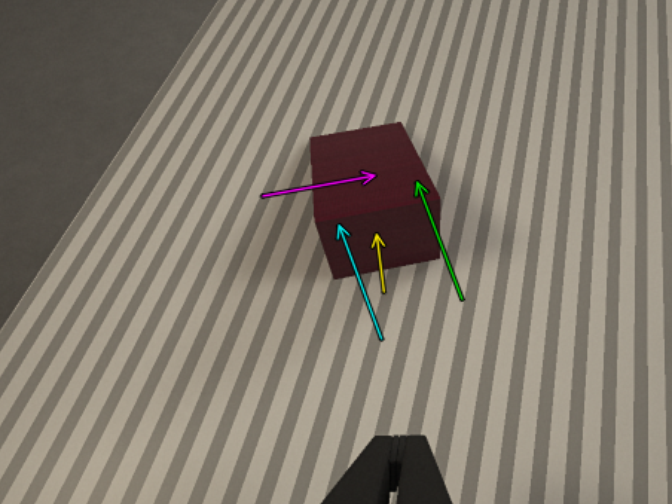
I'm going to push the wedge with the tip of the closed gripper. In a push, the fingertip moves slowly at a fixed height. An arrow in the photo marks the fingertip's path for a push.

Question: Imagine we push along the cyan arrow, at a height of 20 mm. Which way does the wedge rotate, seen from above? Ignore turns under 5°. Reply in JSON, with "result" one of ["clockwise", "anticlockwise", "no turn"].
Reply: {"result": "clockwise"}
